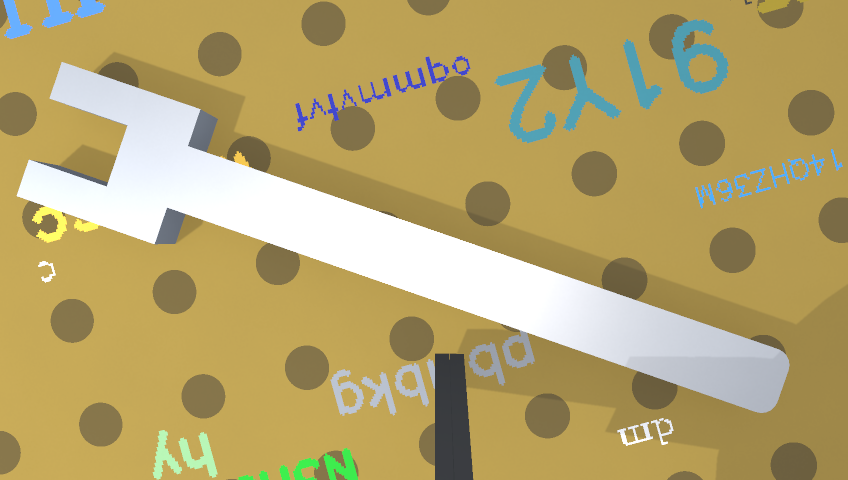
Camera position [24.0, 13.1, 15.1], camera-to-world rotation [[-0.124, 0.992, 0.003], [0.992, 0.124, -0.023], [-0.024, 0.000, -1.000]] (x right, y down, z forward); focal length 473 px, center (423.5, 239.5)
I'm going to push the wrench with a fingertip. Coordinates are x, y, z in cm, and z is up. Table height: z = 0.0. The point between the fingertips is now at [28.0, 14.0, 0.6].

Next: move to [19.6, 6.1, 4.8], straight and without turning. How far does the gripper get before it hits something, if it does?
All the way
